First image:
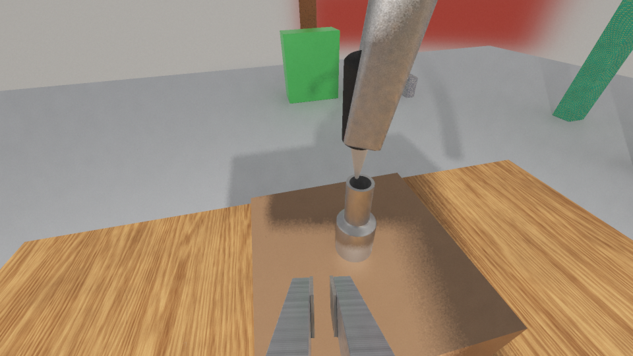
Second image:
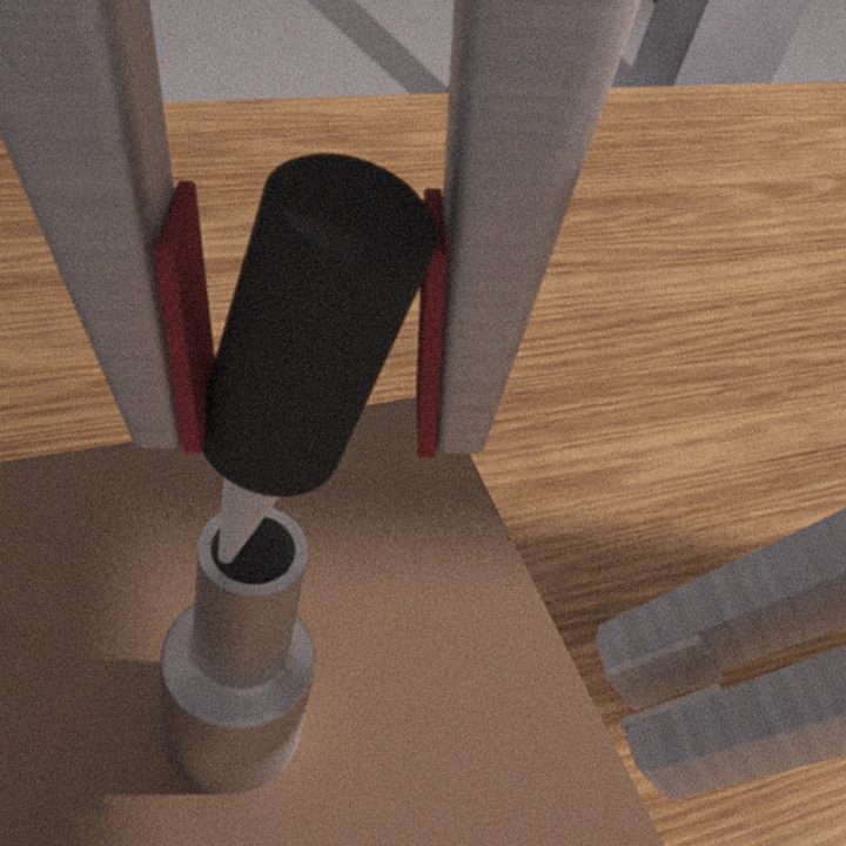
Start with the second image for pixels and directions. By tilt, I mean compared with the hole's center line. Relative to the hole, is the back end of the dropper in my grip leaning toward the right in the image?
Yes

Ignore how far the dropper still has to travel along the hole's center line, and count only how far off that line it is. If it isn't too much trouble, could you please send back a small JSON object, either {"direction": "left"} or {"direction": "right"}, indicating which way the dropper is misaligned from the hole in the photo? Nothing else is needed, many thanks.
{"direction": "left"}

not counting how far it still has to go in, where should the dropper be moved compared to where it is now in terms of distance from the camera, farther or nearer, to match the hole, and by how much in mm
farther, 2 mm

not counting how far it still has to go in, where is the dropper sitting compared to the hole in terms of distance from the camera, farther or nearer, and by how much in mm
nearer, 2 mm
